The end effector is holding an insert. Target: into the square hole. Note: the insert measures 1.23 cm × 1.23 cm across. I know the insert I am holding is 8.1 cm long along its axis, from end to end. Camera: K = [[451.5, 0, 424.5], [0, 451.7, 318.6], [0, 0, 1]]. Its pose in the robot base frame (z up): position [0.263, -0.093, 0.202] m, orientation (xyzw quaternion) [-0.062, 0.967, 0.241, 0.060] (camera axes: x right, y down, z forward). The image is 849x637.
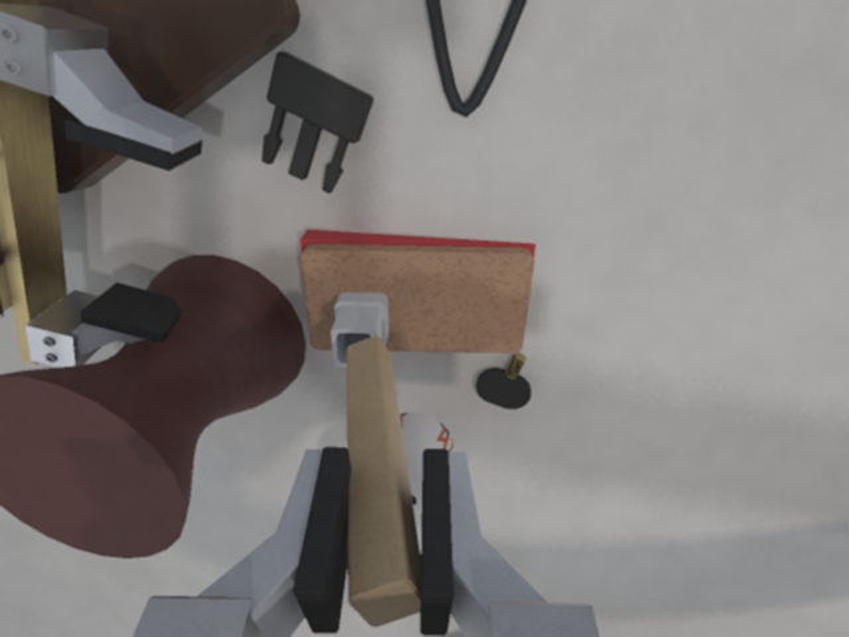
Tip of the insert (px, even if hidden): [369, 353]
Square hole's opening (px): [354, 348]
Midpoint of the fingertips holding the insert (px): [387, 474]
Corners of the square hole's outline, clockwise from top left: [335, 333], [371, 333], [372, 363], [338, 363]
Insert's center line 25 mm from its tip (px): [373, 403]
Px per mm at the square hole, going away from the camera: 2.4
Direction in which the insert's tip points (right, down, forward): [-0.15, -0.51, 0.85]
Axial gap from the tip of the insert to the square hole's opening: 9 mm
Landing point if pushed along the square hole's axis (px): [372, 340]
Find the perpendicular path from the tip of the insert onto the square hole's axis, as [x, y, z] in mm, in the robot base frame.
[6.0, 4.1, 0.9]
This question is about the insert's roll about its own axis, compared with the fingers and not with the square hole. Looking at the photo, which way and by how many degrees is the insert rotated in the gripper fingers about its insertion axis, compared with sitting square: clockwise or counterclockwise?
counterclockwise, 20°
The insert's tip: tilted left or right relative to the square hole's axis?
Left
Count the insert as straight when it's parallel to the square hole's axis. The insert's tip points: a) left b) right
a
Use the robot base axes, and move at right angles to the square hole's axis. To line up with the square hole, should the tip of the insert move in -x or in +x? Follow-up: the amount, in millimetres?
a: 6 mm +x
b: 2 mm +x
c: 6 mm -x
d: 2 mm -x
a
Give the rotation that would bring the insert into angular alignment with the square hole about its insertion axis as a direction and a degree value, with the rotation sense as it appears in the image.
clockwise 21 deg
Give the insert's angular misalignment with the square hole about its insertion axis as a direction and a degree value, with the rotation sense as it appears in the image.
anticlockwise 21 deg
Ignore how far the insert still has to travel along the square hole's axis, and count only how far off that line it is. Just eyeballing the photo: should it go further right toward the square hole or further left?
It should go further left.
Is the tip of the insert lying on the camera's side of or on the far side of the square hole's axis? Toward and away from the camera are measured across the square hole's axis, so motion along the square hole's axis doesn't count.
Camera's side
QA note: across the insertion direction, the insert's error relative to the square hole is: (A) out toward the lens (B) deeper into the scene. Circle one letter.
A
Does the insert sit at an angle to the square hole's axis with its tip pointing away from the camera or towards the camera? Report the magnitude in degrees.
1° towards
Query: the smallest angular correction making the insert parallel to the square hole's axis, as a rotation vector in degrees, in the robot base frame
[3, 9, 0]
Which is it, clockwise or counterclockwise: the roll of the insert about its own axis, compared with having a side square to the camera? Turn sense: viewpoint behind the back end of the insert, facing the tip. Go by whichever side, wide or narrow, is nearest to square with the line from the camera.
Counterclockwise
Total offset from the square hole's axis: 7 mm
